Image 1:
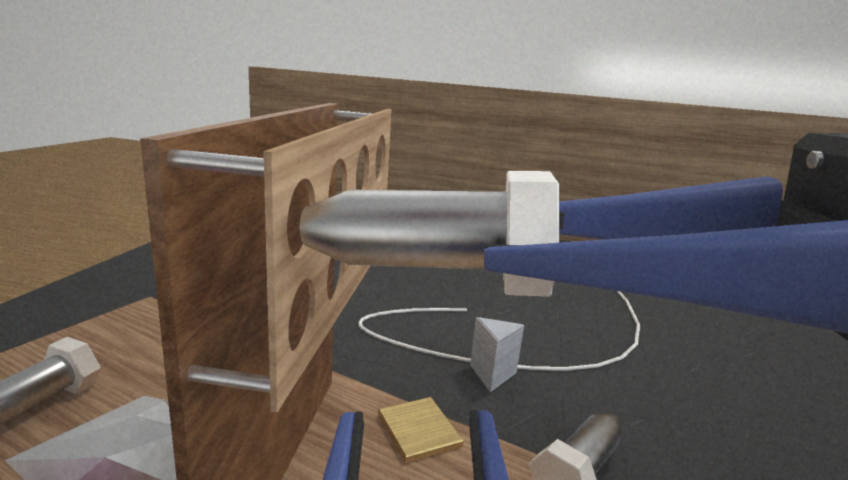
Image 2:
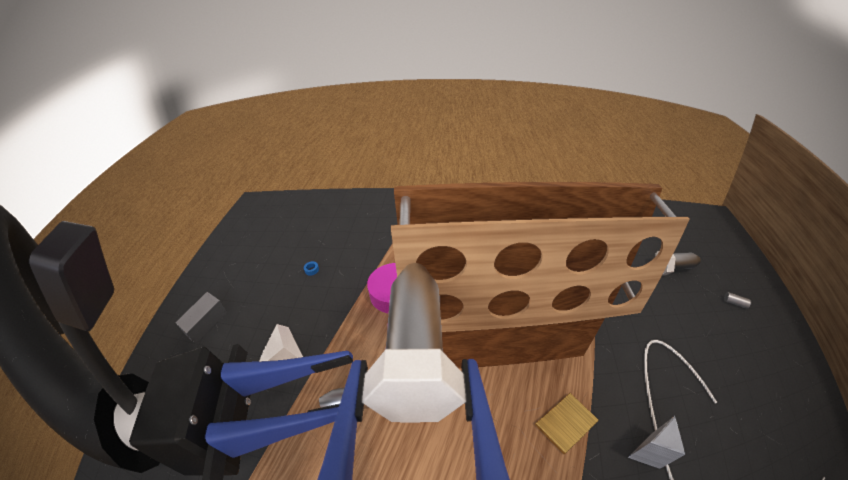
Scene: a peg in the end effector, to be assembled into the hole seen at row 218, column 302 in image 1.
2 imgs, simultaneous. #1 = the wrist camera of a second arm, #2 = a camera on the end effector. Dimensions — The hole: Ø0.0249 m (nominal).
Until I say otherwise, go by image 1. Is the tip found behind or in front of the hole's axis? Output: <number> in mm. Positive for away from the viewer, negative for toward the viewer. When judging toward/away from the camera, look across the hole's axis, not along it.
-12.5

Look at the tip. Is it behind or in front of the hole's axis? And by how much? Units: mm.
12.5 mm in front

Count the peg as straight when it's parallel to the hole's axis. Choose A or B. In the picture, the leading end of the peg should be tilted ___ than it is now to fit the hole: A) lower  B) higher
B

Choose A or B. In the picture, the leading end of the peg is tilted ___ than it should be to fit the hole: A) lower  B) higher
A

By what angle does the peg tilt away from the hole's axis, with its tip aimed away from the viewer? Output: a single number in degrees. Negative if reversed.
2

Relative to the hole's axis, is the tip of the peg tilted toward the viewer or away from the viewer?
away
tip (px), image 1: [307, 226]
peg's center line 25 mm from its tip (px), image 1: [393, 228]
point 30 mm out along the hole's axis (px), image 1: [397, 229]
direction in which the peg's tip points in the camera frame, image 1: [-0.99, -0.03, 0.13]
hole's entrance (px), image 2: [441, 265]
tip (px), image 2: [414, 272]
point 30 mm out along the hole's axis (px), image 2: [444, 314]
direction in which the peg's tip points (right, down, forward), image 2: [0.00, -0.58, 0.81]
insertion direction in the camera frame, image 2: [-0.01, -0.66, 0.76]
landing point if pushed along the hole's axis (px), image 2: [414, 263]
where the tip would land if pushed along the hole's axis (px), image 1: [286, 223]
